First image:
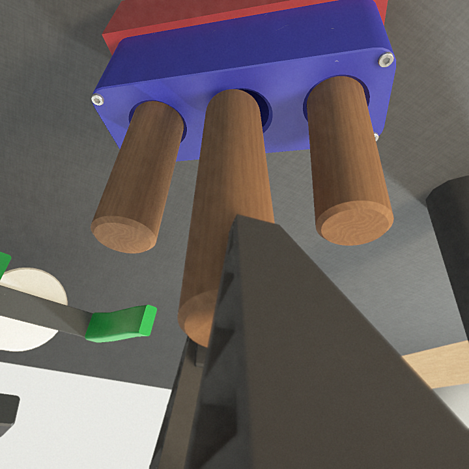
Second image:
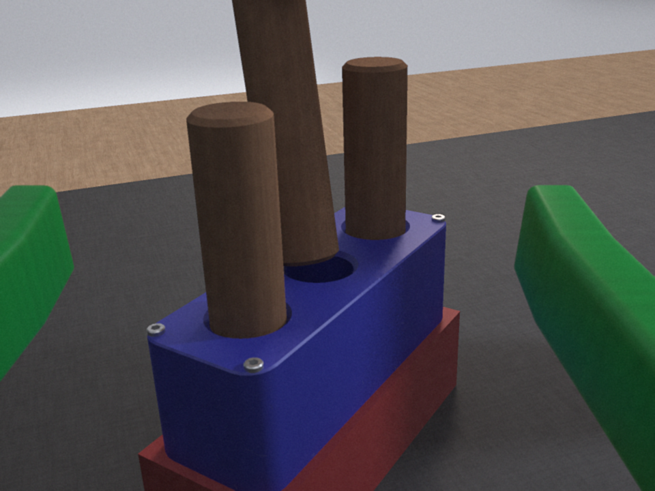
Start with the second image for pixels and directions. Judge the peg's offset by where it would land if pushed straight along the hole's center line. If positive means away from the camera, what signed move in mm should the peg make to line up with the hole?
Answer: +1 mm
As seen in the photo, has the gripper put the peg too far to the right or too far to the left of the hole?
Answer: It has put it too far to the left.
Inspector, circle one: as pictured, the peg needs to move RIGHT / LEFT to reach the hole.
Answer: Right
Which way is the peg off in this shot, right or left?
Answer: It's off to the left.
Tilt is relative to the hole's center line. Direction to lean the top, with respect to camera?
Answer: Toward the camera.
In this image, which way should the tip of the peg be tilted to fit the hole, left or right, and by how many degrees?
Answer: Left, 5 degrees
